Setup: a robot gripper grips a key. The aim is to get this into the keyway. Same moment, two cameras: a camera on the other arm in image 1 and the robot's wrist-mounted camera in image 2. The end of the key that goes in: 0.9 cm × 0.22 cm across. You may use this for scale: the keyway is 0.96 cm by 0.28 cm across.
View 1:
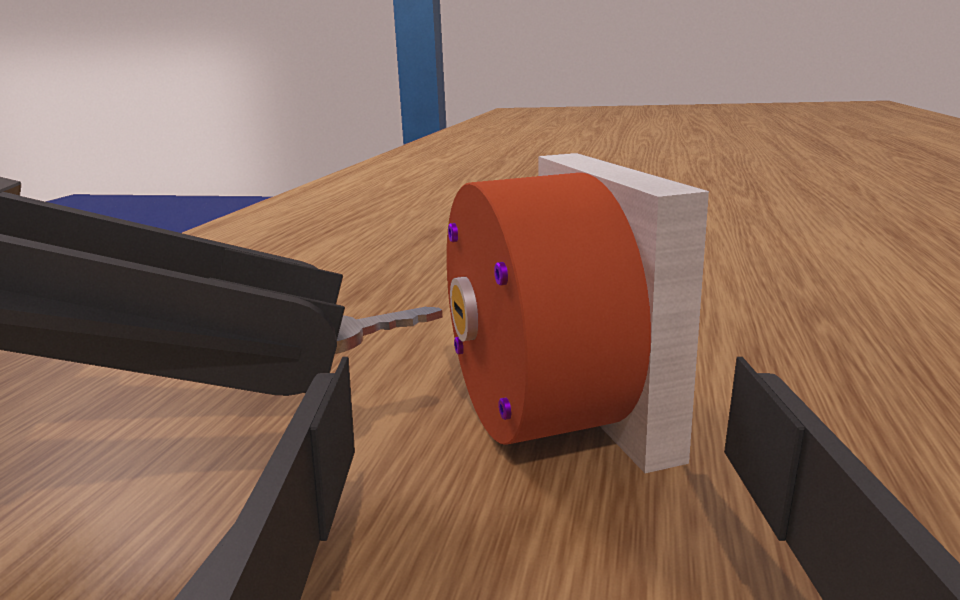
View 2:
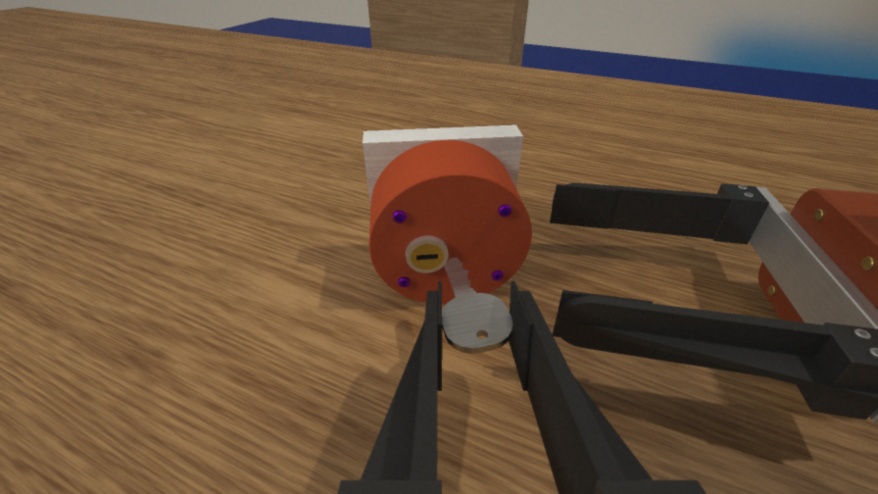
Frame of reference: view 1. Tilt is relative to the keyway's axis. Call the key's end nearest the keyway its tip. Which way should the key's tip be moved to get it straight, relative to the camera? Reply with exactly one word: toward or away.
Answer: toward
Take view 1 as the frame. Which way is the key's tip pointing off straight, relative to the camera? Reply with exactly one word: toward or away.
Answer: away
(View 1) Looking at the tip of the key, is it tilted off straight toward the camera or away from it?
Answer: Away
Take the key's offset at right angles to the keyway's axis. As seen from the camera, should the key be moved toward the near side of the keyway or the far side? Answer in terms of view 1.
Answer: far
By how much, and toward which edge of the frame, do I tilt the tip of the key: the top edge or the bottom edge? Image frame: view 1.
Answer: 3° toward the bottom edge
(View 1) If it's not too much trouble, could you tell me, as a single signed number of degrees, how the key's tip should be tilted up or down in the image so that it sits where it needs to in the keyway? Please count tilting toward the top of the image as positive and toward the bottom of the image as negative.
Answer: -3°
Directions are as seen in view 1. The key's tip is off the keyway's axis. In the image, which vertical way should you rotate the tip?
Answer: Down
